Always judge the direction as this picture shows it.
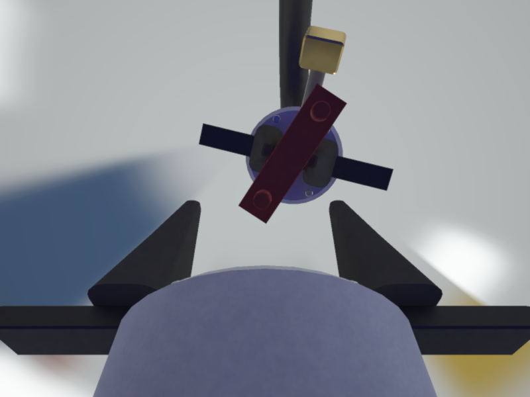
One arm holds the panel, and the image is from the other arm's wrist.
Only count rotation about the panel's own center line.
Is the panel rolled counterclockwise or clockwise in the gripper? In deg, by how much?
clockwise, 19°
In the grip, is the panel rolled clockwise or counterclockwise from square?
clockwise
